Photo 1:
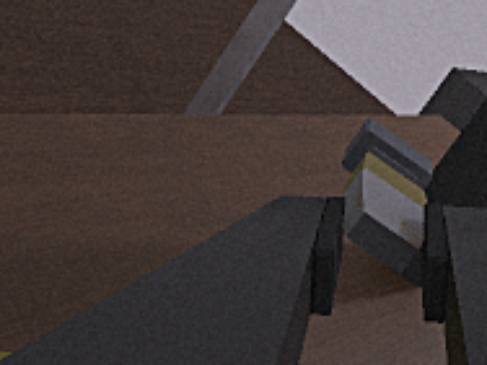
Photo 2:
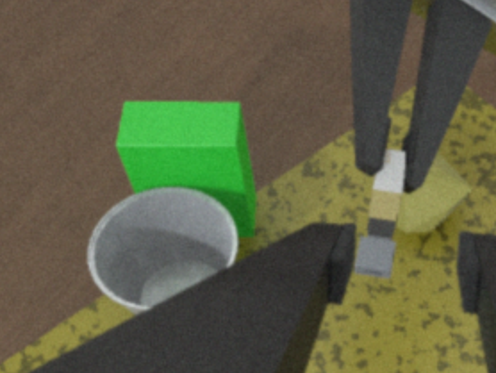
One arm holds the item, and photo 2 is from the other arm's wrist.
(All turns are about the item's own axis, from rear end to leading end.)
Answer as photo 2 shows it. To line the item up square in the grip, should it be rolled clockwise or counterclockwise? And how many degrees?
clockwise, 32°
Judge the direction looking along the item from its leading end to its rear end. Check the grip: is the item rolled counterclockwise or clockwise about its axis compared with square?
counterclockwise
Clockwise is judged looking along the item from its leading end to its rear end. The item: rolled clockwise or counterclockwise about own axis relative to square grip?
counterclockwise
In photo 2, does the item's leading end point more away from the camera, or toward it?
toward
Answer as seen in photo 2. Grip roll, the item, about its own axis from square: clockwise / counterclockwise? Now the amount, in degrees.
counterclockwise, 32°
